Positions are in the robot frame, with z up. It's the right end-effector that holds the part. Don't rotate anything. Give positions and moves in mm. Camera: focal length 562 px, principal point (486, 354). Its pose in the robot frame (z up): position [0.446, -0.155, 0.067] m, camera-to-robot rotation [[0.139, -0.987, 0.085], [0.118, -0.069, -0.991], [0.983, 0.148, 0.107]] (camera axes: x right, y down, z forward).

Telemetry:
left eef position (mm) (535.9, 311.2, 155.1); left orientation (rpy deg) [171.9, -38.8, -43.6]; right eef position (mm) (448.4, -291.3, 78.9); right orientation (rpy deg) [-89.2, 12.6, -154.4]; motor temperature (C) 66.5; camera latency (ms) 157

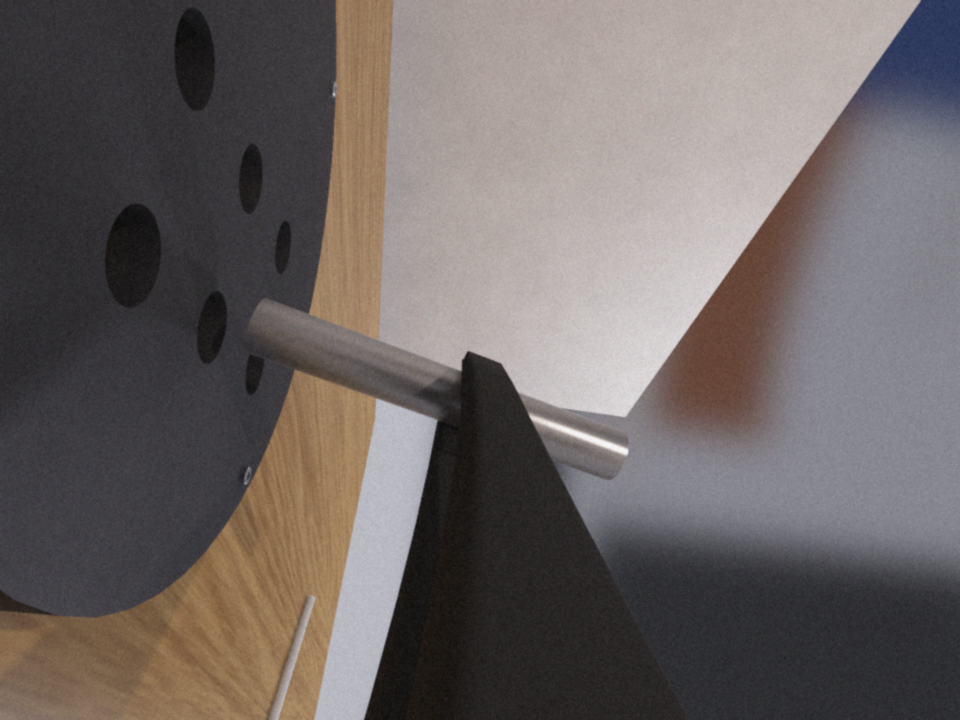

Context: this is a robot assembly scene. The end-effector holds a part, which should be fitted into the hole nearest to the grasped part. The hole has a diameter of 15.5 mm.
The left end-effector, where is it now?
(535.9, 311.2, 155.1)
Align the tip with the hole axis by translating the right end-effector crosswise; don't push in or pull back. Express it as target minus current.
(-2.1, 2.4, 0.0)
